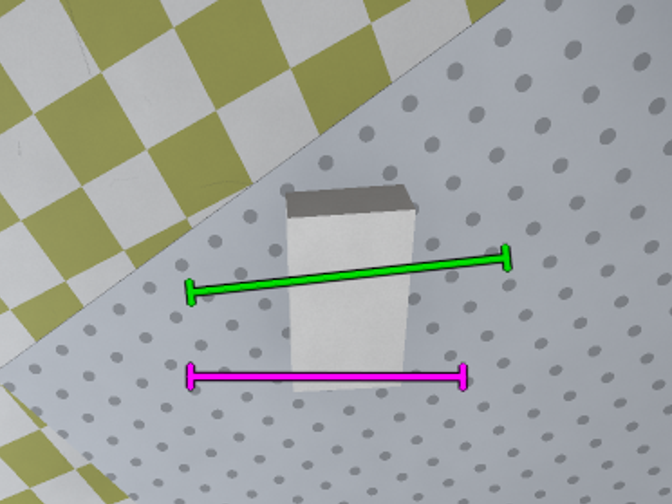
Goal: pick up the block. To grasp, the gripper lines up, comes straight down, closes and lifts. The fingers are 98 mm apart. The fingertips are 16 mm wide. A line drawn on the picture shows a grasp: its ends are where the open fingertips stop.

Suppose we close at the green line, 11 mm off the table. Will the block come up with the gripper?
Yes
